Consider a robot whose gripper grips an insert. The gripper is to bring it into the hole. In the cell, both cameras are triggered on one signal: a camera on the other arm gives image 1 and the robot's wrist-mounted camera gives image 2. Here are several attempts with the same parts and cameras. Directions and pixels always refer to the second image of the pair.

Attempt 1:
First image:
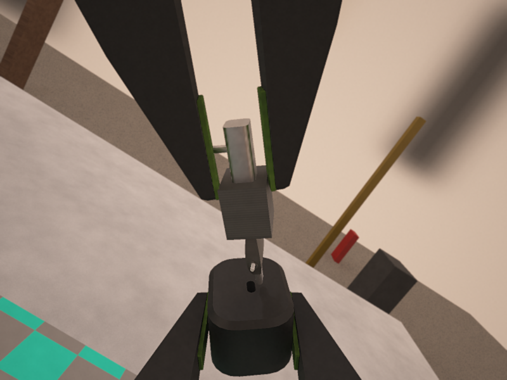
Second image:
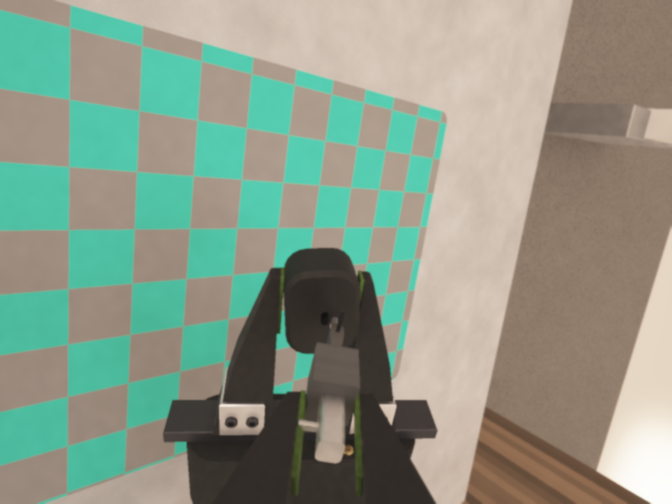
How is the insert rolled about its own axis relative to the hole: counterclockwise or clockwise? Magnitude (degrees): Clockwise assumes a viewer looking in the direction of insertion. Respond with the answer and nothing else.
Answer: 11.2° clockwise
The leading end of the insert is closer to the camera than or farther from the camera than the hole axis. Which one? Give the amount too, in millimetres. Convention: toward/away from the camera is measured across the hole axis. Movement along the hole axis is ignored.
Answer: 0.4 mm farther
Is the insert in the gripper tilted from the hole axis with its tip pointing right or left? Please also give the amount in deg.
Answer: 7.2° right

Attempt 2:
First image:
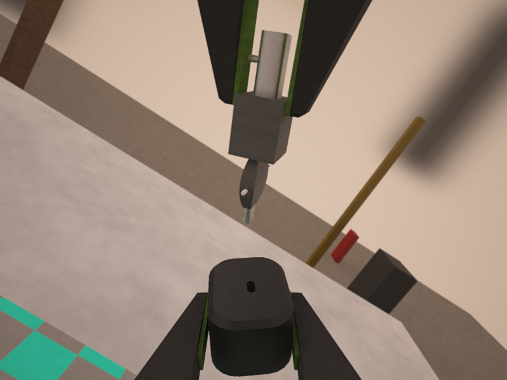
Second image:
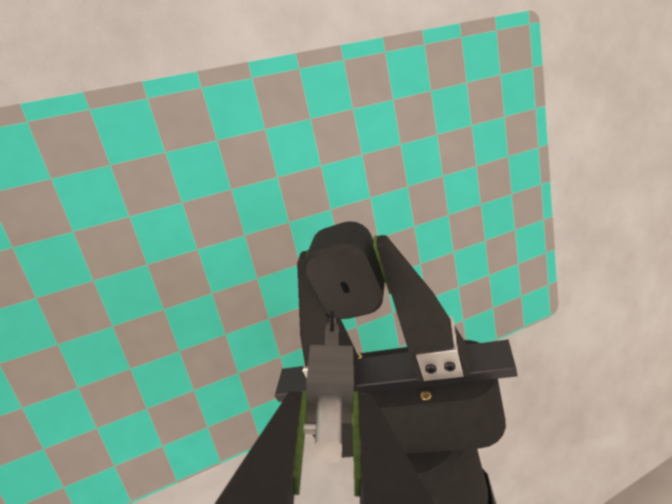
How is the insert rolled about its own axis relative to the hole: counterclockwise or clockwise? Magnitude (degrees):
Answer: 23.7° clockwise
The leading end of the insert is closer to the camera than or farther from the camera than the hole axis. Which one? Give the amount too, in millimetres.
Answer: 1.3 mm closer
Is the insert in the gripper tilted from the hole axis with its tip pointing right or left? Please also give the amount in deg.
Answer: 7.2° left

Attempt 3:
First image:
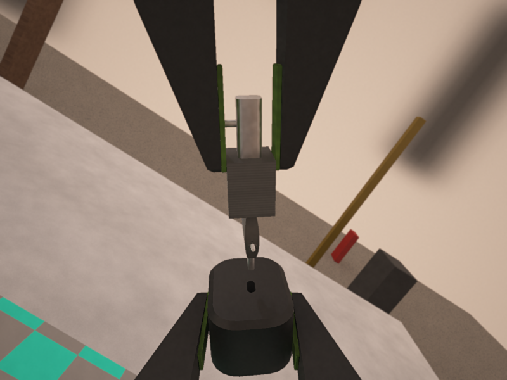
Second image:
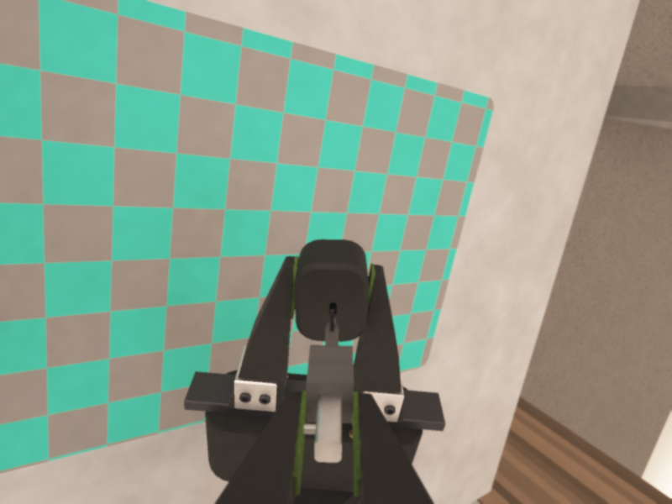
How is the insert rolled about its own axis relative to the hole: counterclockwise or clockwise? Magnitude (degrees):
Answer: 0.0°
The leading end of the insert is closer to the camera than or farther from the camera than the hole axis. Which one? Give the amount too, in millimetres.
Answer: 0.0 mm
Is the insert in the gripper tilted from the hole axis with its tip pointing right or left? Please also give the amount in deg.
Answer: 0.0°

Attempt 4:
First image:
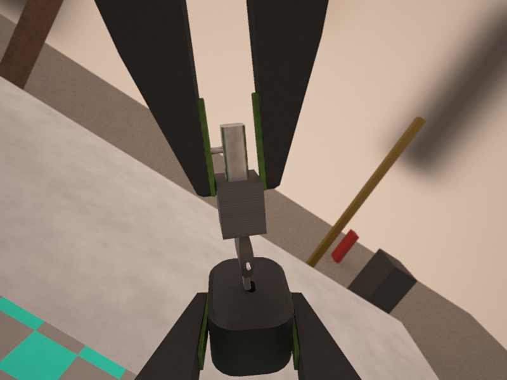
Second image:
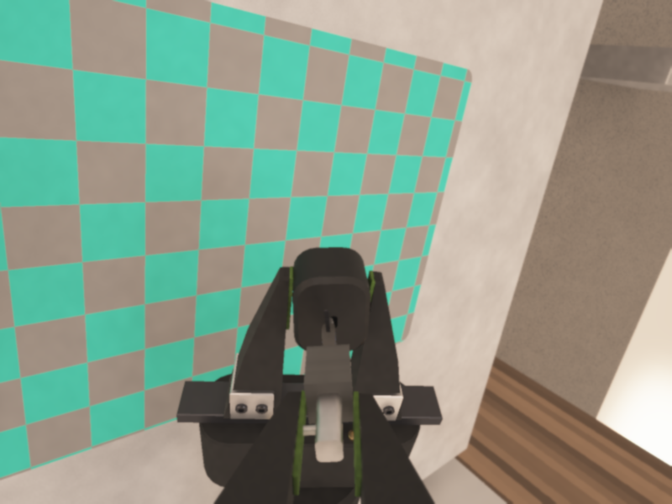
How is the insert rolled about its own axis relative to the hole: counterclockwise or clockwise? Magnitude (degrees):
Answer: 4.8° counterclockwise
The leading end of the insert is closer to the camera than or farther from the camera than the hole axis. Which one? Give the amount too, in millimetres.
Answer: 0.1 mm closer
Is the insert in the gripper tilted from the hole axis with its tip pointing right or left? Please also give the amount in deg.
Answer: 2.9° right

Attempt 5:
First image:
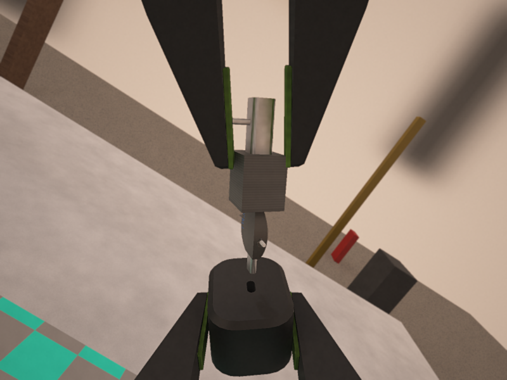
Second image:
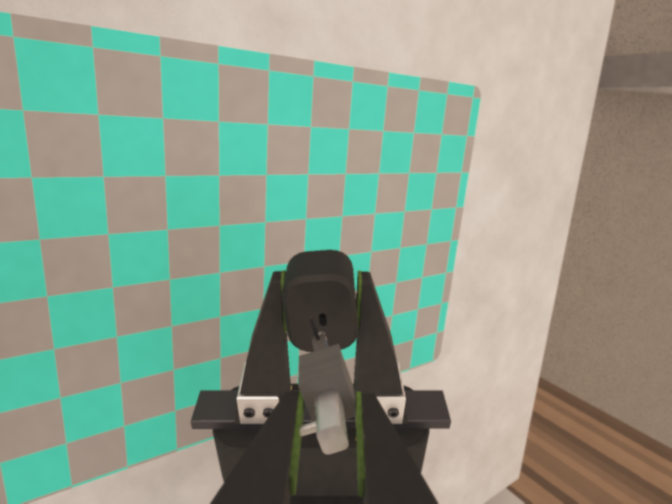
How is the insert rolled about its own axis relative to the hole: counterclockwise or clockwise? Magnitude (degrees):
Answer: 12.2° counterclockwise
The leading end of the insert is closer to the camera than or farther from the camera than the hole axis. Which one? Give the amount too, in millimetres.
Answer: 1.7 mm farther
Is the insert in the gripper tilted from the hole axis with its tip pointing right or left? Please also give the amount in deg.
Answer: 3.4° left

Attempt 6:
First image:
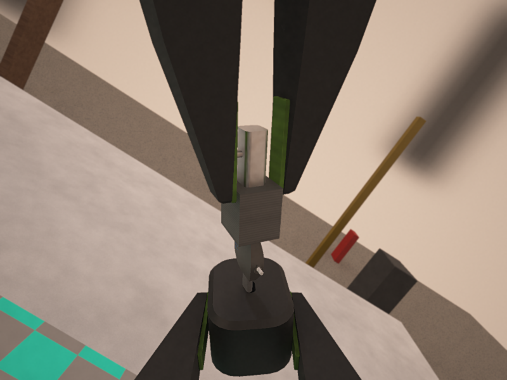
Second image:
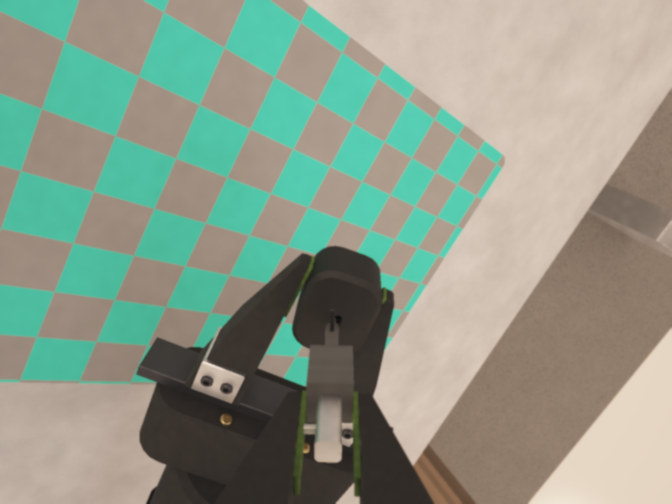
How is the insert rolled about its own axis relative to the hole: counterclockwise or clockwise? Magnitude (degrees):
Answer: 18.8° counterclockwise
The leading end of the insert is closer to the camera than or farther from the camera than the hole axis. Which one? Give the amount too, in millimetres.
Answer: 0.3 mm farther
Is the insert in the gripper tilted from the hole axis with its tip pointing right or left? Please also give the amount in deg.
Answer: 2.5° left
